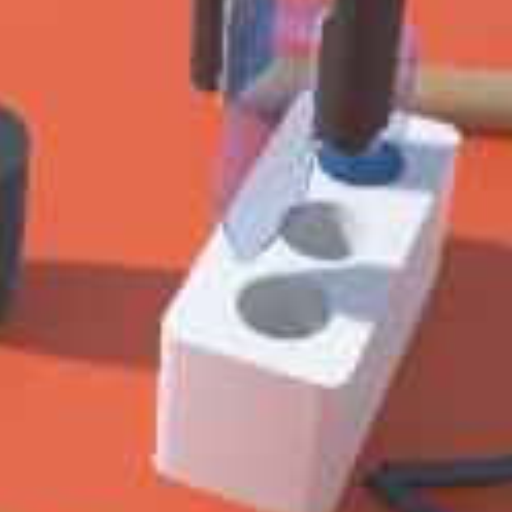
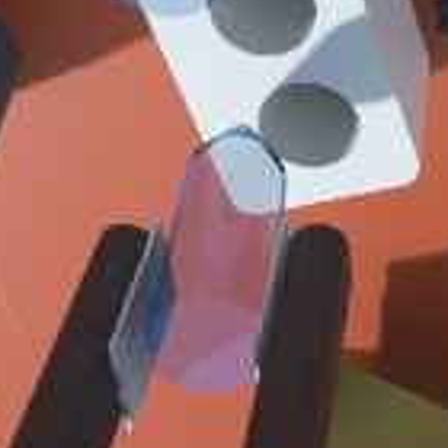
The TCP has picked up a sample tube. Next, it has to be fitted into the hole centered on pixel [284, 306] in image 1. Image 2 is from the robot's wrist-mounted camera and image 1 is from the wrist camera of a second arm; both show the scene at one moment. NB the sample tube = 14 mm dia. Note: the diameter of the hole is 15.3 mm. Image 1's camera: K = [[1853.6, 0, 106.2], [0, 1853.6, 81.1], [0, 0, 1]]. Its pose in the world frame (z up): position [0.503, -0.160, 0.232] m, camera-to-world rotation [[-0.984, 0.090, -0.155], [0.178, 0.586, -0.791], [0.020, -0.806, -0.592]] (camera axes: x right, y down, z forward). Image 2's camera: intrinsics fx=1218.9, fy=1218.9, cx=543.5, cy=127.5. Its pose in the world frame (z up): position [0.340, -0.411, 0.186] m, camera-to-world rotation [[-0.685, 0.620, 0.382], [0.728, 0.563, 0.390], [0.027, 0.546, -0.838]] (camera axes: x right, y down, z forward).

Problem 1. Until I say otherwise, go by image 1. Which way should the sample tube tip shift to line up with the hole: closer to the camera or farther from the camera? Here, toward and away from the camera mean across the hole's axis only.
closer
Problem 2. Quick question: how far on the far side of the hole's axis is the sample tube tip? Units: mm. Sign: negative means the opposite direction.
+5.7
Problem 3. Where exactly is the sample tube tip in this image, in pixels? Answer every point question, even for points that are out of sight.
(243, 257)
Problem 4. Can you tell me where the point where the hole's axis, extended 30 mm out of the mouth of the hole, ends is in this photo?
(299, 157)
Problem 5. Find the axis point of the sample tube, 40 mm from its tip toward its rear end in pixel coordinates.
(293, 58)
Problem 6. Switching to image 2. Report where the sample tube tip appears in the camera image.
(242, 134)
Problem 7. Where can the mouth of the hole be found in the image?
(308, 125)
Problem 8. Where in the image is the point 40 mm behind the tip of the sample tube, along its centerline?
(216, 303)
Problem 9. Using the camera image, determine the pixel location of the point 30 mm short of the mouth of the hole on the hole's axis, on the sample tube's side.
(277, 251)
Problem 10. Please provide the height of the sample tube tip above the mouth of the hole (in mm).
4.3 mm
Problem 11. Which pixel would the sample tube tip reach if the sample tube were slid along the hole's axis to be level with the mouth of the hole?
(247, 118)
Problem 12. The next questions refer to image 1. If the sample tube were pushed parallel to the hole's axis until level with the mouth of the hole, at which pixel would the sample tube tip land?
(241, 277)
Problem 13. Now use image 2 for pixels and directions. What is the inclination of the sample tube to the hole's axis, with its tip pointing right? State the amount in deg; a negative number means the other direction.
-5
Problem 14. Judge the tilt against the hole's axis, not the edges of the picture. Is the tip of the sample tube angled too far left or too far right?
Too far left
